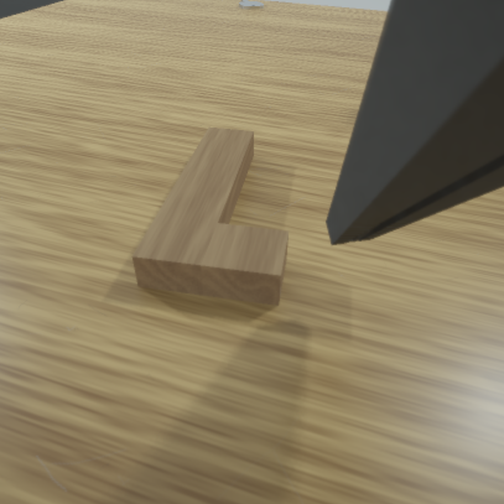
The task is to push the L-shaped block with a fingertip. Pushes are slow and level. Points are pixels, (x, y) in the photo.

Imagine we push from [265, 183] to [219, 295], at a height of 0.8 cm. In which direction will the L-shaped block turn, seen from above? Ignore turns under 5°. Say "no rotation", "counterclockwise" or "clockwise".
clockwise
